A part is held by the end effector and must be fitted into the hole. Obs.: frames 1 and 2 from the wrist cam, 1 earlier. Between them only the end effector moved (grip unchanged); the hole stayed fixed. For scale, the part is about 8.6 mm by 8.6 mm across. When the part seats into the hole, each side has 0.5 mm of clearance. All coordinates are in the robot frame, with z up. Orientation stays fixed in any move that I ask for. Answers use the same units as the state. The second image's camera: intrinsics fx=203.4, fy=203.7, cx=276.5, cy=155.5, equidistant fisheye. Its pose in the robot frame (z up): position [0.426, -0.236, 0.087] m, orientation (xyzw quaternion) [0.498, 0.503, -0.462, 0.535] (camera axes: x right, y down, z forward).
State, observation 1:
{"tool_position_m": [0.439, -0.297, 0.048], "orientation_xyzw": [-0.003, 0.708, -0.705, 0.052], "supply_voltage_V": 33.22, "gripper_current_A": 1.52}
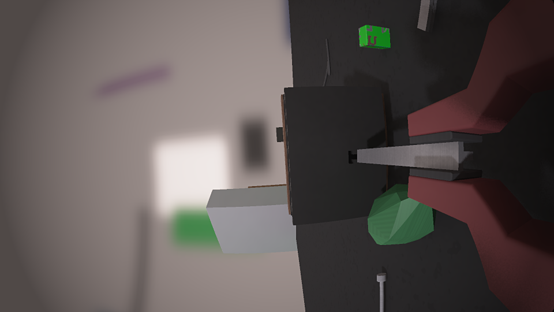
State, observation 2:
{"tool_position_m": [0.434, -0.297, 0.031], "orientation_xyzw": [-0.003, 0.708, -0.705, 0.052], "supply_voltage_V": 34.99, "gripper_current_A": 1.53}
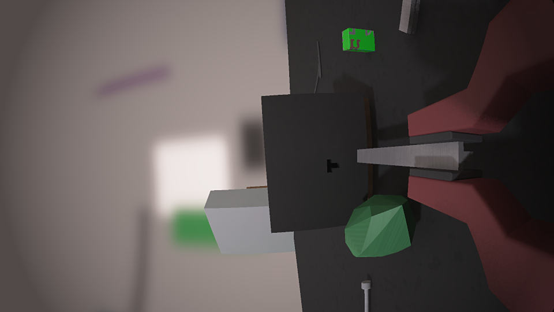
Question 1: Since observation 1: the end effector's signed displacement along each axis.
[-0.005, 0.000, -0.017]
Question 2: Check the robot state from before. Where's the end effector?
[0.434, -0.297, 0.031]
